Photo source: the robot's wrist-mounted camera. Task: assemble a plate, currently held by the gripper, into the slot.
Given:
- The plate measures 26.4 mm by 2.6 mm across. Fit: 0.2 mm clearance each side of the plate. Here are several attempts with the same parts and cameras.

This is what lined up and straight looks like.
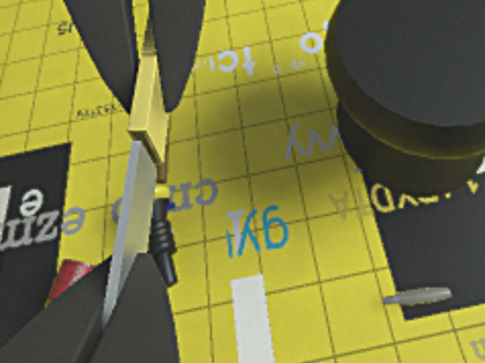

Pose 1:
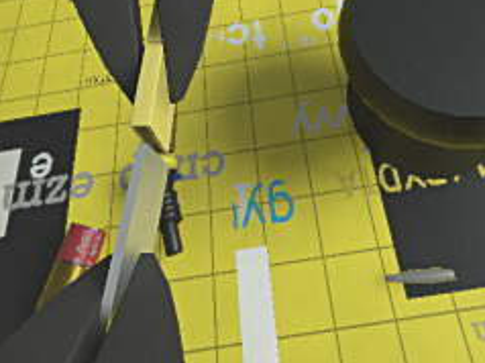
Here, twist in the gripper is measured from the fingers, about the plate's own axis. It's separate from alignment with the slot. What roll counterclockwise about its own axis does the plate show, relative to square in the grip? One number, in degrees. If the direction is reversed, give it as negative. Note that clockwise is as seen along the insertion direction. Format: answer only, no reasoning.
4
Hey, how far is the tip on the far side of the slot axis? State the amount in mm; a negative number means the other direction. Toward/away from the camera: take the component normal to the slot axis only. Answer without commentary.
6
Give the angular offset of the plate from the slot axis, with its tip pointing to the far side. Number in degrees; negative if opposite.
-2
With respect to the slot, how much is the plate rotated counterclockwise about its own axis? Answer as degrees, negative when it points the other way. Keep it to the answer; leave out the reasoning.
3

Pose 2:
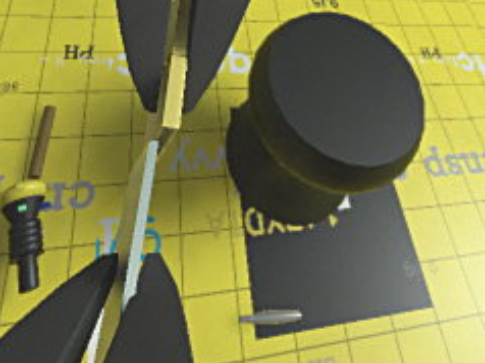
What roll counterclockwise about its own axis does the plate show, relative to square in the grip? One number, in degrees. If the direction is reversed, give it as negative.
-24
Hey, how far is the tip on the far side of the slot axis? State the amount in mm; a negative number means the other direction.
0
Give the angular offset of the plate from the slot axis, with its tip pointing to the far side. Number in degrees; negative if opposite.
2
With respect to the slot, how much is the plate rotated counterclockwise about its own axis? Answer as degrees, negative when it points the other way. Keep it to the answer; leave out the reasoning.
-1

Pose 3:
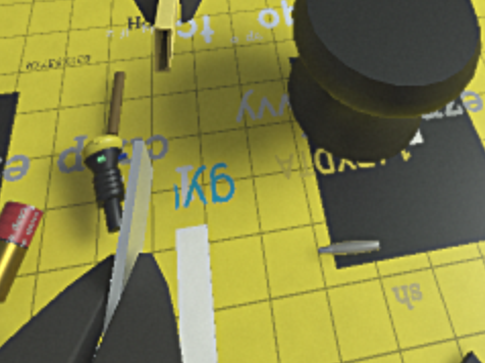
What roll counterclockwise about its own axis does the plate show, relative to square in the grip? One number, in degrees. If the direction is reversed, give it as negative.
-5
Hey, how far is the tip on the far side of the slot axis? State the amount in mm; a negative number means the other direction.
11
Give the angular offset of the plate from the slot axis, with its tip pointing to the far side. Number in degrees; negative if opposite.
0
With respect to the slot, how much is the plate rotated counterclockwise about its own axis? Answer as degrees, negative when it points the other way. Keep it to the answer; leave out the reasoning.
6

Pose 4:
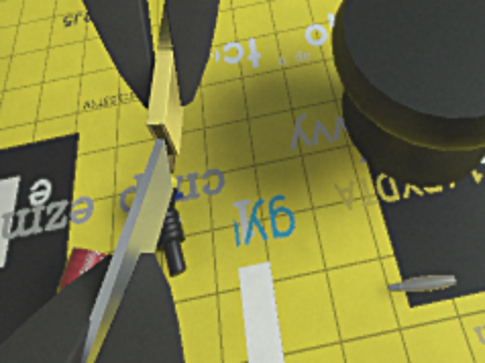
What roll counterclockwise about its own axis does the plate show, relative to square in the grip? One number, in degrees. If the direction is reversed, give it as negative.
-1
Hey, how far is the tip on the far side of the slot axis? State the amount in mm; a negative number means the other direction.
7
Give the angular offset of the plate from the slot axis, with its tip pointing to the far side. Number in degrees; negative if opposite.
16
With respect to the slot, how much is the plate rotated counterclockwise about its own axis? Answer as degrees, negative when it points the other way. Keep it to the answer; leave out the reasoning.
0

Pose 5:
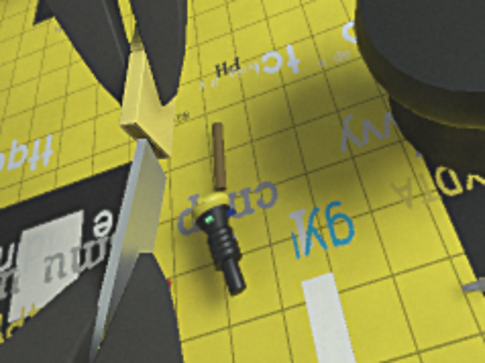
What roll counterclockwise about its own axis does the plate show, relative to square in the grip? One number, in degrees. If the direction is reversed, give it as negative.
4
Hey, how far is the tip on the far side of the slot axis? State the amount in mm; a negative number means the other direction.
4
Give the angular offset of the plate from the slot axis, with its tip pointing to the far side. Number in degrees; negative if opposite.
4
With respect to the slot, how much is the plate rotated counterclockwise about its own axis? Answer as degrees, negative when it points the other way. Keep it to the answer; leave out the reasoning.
-7
